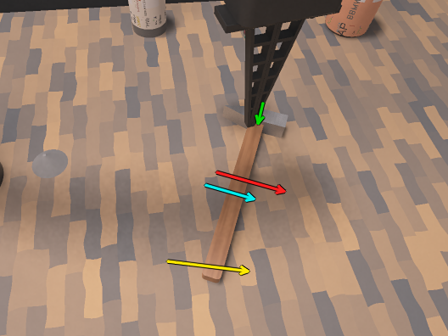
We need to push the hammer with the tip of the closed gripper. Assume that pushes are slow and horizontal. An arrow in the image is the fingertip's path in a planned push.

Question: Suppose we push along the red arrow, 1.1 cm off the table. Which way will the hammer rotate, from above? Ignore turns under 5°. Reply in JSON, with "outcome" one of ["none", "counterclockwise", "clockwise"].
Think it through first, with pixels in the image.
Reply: The push goes from [217, 172] to [284, 191].
In the image, it goes mostly right.
The center of mass is at [256, 129].
The push's line passes below the center of mass.
Pushing right, below the center of mass, turns it counterclockwise.
Answer: {"outcome": "counterclockwise"}
